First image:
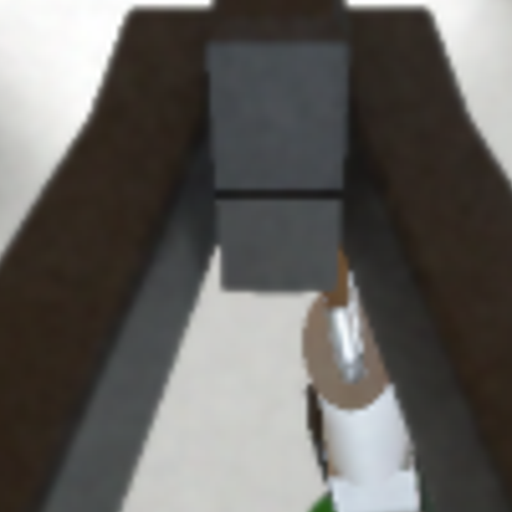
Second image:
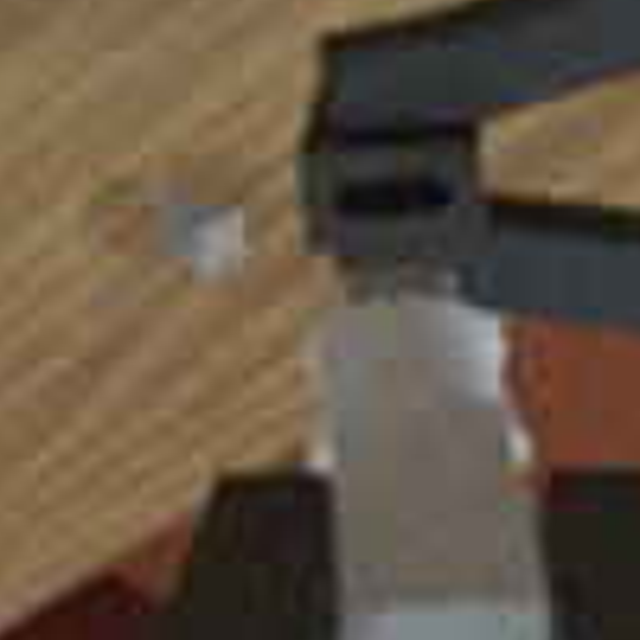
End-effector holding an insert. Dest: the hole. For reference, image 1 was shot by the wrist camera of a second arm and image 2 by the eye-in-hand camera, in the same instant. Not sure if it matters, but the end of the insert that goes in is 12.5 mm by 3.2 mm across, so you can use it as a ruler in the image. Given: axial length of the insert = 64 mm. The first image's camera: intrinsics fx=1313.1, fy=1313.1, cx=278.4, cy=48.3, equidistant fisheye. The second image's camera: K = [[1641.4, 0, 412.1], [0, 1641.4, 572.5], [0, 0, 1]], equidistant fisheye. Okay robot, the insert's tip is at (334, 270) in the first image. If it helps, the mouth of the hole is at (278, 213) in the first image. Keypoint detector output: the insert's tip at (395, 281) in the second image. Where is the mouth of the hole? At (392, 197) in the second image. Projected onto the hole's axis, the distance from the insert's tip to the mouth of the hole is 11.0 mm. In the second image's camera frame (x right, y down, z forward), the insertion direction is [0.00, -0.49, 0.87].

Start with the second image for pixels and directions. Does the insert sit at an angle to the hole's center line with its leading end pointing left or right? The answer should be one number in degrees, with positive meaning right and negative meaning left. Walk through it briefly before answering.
Leading end at (395, 281)
50 mm back along its center line: (431, 554)
If it were straight, that would be at (388, 479)
The difference has a component of 46.9 px right
At about 11.9 px/mm, that's 46.9 / 11.9 = 3.9 mm
Its back end leans asin(3.9 / 50) = 4° that way, so its leading end points left
Answer: -4
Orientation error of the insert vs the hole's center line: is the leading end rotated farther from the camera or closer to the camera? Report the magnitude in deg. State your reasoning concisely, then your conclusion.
If it were straight, the insert would be seen about 19° from end-on
It's seen about 28° from end-on
Its back end leans 28 - 19 = 9° farther from the camera, so its leading end points closer to the camera
Answer: 9° closer
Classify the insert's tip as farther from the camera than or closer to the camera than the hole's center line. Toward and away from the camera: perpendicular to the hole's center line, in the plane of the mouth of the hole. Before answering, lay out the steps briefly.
The second image: leading end at (395, 281), hole at (392, 197)
The first image: leading end at (334, 270), hole at (278, 213)
Let g be the gap along the axis, d the offset away from the second image's camera, and s the offset to the right in the second image
s ≈ 0.7 mm
In the second image it looks 9.3 mm out along the axis: 0.28 g + 0.96 d - 0.01 s = 9.3
In the first image it looks 6.7 mm out along the axis: 0.61 g - 0.09 d + 0.79 s = 6.7
Solving: g = 11.0 mm, d = 6.5 mm
Answer: farther
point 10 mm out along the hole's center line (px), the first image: (278, 265)
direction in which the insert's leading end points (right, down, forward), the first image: [-0.15, -0.74, -0.66]
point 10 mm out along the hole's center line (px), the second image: (391, 222)
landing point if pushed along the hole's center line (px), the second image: (396, 250)
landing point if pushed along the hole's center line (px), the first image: (337, 212)
